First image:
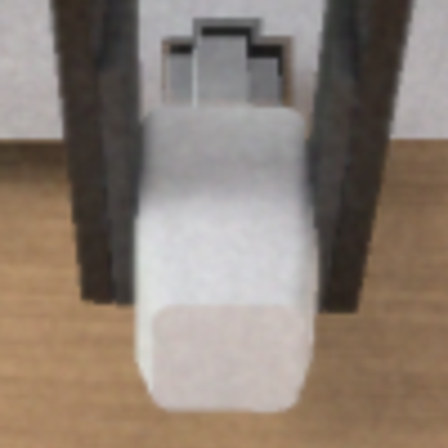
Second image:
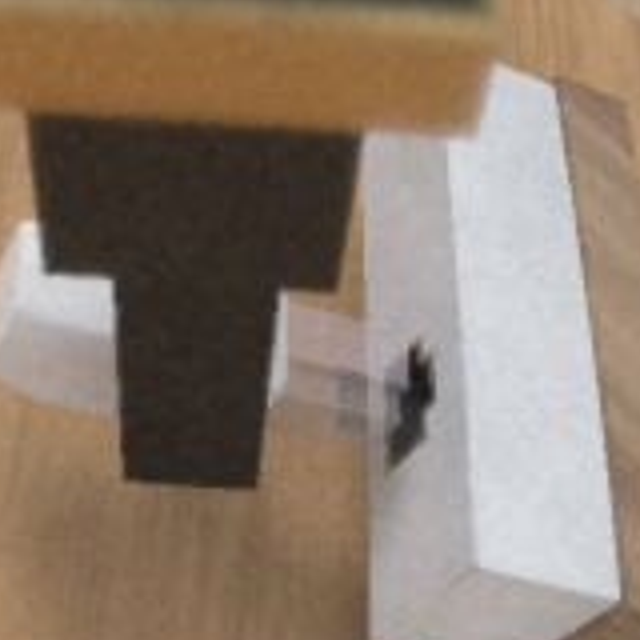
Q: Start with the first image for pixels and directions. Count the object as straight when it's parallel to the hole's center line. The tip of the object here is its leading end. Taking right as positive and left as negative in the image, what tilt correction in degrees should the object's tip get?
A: 2°

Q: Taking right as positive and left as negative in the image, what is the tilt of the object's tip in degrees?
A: -2°

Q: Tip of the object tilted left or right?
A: Left

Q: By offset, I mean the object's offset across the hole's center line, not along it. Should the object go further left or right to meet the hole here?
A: right

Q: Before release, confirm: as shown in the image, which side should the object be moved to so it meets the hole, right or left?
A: Right

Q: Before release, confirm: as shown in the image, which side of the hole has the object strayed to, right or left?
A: Left
